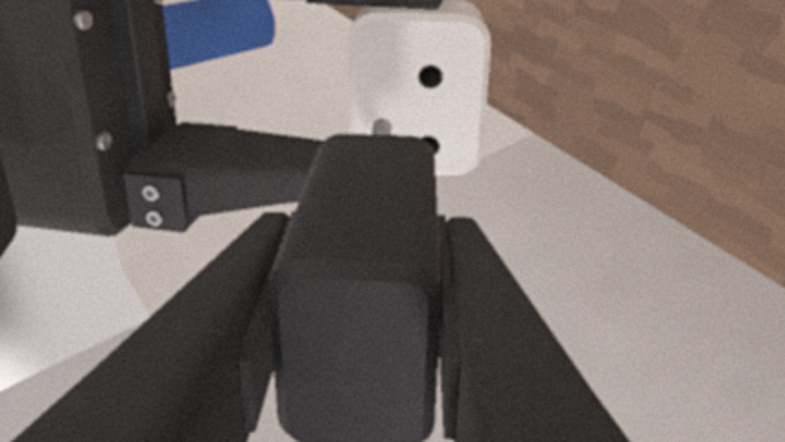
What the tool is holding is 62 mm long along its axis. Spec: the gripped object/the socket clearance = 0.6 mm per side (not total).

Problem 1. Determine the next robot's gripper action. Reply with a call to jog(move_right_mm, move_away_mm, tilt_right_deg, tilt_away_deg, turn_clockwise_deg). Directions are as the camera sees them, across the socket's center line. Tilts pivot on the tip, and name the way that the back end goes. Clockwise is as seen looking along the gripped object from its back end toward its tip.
jog(10.6, -5.8, 0, 0, 0)
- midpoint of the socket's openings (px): (429,112)
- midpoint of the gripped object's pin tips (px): (382,164)
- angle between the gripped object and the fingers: 1°
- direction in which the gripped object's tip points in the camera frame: [0.04, -0.36, 0.93]
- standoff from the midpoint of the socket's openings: 19.8 mm
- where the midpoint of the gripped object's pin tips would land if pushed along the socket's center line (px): (386,131)
